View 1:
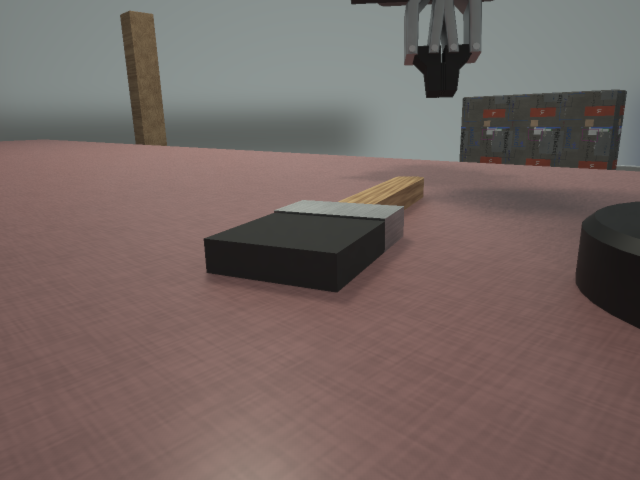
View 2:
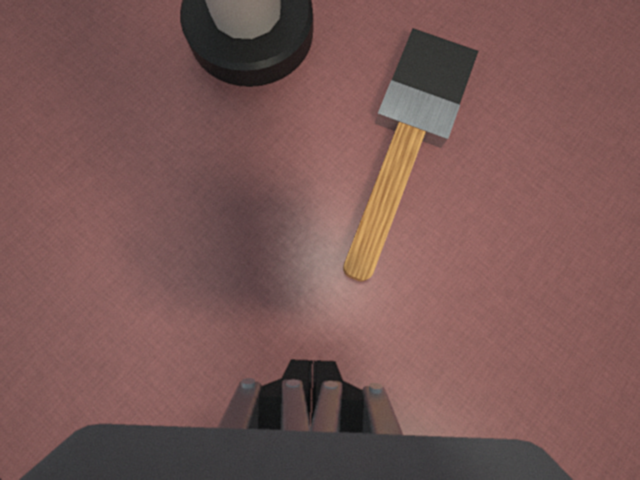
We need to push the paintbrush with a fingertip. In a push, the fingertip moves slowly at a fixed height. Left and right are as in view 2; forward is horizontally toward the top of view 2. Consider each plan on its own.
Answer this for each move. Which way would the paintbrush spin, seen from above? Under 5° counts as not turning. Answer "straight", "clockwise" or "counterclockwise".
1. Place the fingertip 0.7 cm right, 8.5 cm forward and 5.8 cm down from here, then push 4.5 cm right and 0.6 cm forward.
counterclockwise
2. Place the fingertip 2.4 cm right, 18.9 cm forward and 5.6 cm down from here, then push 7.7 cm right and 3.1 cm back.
clockwise
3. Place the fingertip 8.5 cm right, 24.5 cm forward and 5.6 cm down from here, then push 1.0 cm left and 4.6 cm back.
straight
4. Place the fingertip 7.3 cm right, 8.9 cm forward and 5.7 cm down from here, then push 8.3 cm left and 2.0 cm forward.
clockwise
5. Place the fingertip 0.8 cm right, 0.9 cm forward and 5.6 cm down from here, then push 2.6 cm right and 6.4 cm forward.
straight
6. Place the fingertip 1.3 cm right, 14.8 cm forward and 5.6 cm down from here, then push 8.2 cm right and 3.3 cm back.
counterclockwise
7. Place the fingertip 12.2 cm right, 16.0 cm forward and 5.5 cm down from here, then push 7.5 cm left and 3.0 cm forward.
counterclockwise
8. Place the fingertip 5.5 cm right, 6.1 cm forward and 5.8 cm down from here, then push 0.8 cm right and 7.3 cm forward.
clockwise
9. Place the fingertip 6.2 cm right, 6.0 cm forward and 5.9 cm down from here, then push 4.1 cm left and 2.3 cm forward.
clockwise
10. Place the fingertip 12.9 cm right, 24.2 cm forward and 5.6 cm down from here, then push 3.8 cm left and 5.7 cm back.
straight
